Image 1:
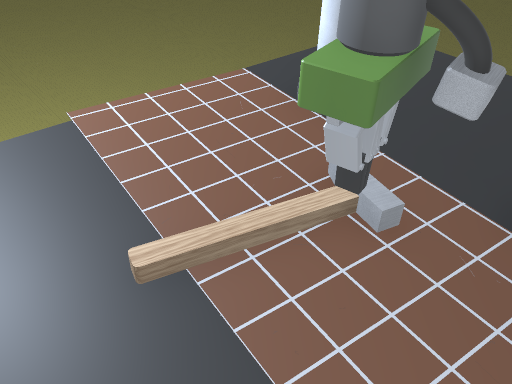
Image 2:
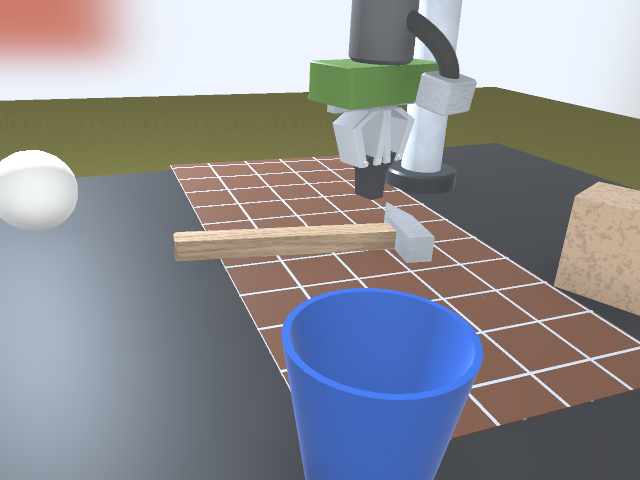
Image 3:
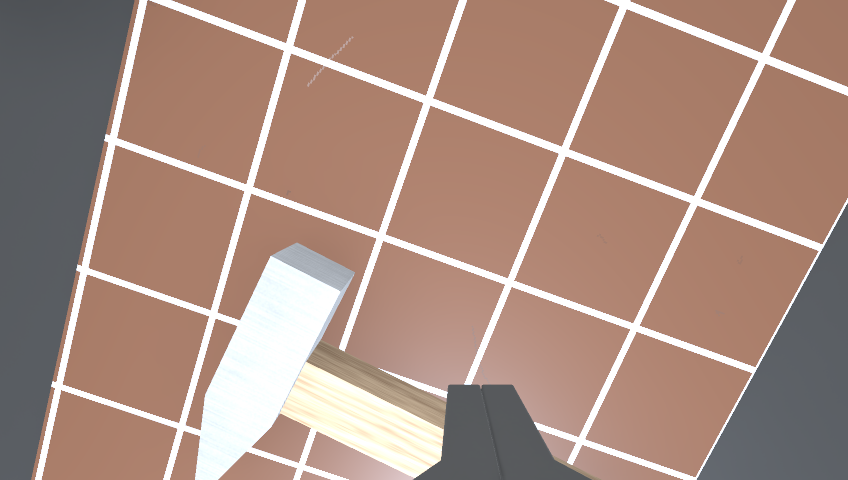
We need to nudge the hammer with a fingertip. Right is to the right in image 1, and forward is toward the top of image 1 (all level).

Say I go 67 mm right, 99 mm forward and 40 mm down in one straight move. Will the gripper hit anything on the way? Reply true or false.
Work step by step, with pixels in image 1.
Path of the gripper's tip: (350, 185) to (397, 158)
Height above the table: 66 mm to 26 mm
Nothing is in the way.
Answer: false
